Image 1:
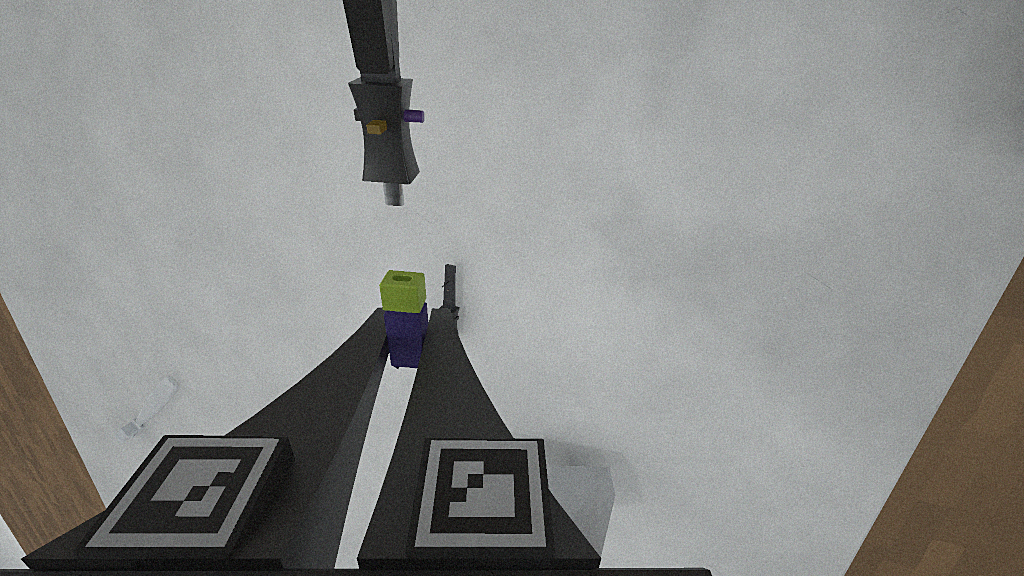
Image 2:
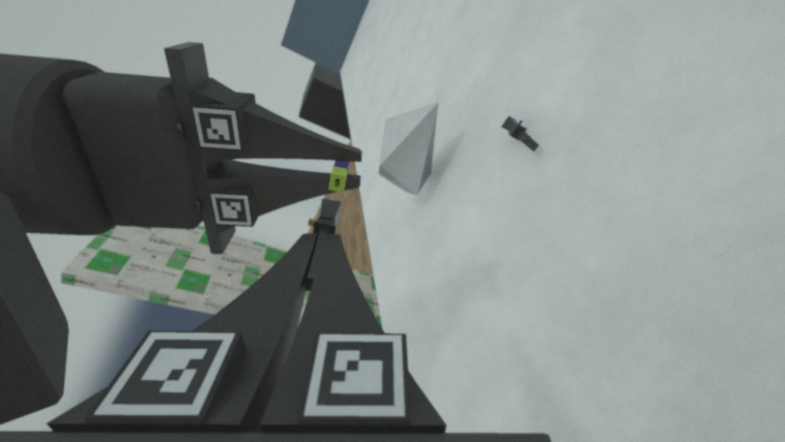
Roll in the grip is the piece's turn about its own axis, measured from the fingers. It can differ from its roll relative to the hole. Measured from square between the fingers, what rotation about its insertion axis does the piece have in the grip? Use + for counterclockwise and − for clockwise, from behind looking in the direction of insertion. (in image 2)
-10.3°
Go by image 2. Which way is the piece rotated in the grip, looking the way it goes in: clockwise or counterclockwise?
clockwise
